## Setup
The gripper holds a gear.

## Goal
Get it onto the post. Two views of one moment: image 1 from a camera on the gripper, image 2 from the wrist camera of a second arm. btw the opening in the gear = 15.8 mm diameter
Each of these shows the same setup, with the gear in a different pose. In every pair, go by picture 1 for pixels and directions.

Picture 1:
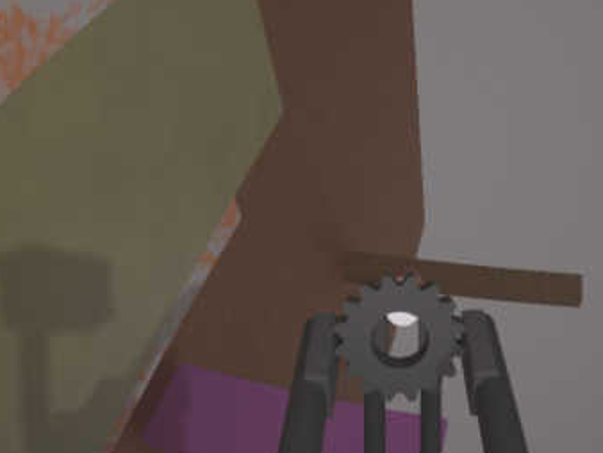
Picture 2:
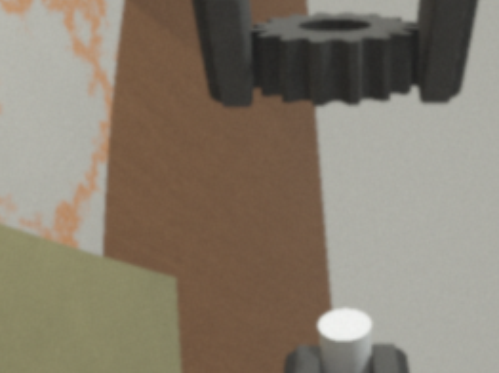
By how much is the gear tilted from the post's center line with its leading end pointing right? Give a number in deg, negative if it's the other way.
-1
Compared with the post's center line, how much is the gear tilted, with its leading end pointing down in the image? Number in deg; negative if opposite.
-2
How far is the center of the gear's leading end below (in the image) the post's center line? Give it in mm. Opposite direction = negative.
-2.0

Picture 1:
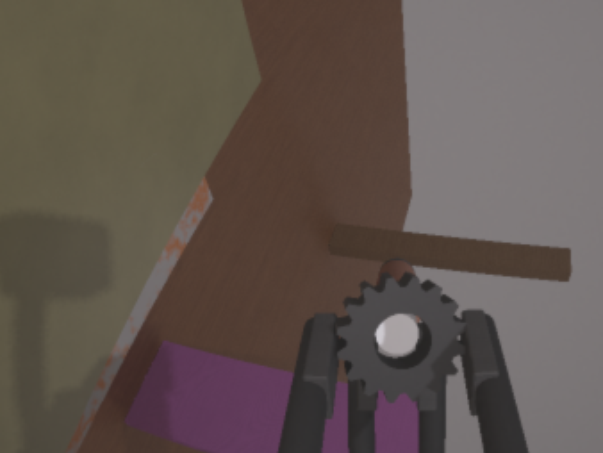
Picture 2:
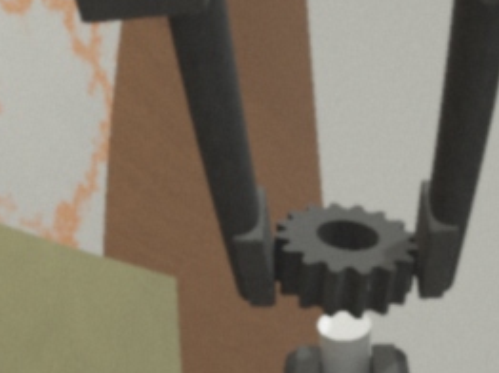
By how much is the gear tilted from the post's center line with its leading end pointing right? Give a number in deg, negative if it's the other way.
-8
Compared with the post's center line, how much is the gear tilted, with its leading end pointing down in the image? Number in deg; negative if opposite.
0
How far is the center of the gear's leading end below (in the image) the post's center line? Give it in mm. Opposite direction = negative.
-3.6

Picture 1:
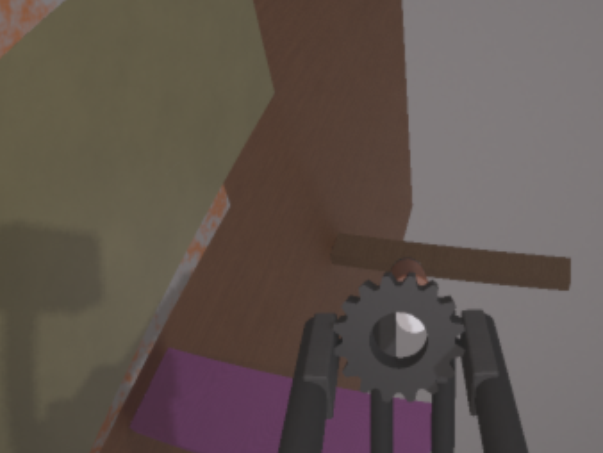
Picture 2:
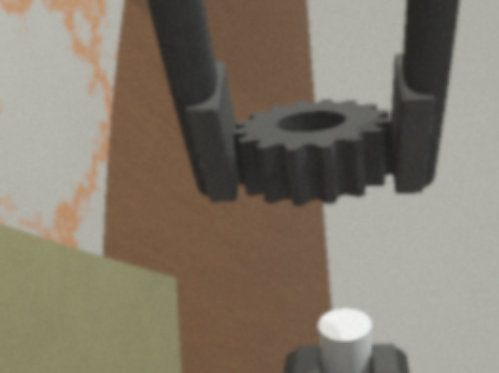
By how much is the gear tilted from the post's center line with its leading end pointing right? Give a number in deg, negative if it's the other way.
2
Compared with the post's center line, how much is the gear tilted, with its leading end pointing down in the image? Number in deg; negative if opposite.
0
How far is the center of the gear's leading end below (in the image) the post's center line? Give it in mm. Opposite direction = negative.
-2.4

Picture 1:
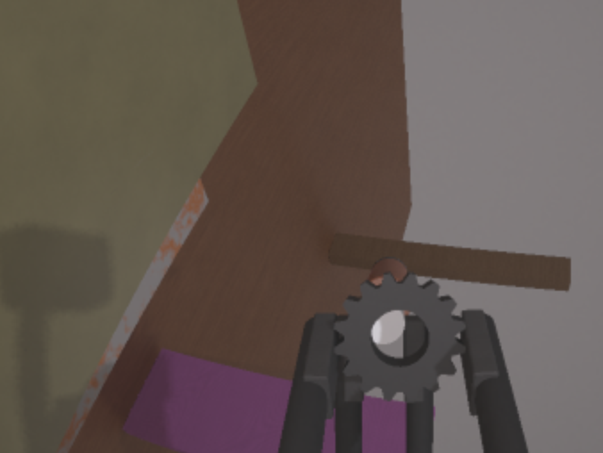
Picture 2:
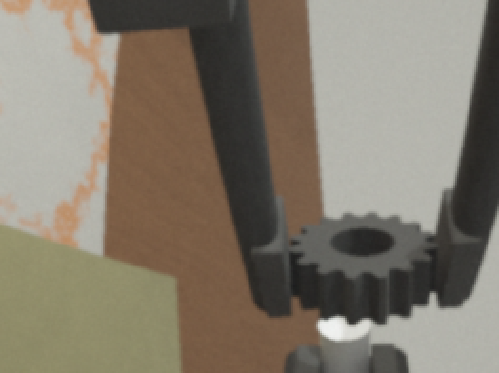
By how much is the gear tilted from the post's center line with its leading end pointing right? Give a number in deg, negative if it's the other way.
-1
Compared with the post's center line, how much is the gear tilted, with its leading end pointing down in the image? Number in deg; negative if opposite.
3
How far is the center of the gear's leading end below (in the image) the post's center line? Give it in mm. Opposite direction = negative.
0.1

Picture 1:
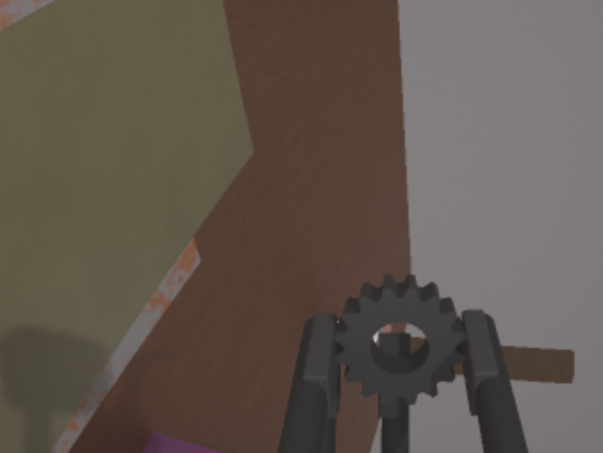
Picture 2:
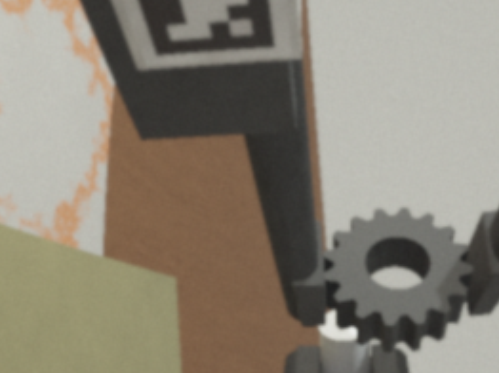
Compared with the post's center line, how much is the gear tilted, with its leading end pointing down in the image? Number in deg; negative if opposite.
-21
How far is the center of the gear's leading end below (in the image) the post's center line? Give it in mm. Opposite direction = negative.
-0.5
